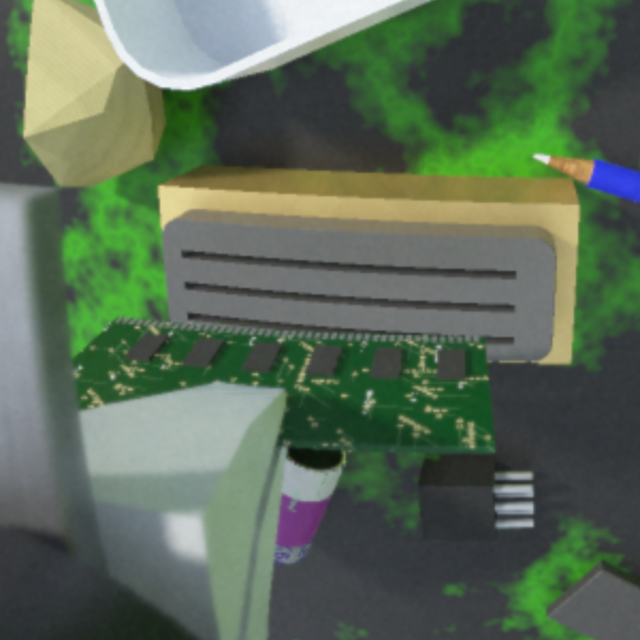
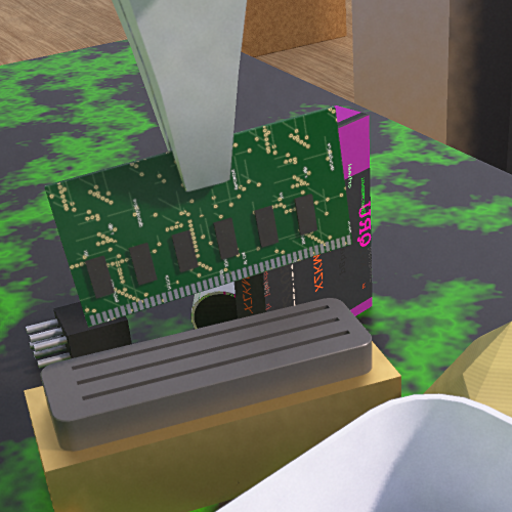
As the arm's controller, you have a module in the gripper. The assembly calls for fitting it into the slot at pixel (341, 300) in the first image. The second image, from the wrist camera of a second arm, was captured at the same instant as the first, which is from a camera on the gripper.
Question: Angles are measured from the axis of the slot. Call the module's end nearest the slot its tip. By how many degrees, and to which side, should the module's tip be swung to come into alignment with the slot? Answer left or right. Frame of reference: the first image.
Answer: 5 degrees, right

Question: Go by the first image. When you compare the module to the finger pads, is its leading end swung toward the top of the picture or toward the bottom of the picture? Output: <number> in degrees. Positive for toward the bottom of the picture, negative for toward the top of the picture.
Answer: -5

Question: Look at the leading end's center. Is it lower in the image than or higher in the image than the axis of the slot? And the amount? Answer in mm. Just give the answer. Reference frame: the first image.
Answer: higher, 0.4 mm

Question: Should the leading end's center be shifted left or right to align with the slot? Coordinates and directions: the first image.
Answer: right
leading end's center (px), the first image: [292, 333]
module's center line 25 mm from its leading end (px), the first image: [269, 379]
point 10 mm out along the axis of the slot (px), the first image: [332, 313]
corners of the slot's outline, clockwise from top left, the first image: [189, 282], [509, 304], [508, 312], [189, 289]
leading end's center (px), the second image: [224, 283]
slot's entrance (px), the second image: [213, 349]
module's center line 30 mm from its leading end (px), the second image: [207, 203]
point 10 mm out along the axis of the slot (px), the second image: [210, 325]
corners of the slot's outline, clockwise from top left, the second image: [81, 380], [333, 318], [335, 321], [82, 383]
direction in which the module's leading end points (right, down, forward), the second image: [0.12, 0.82, 0.56]
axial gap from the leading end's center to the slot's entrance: 24.8 mm
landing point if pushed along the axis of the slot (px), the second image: [231, 345]
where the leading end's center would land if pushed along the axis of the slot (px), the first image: [318, 297]
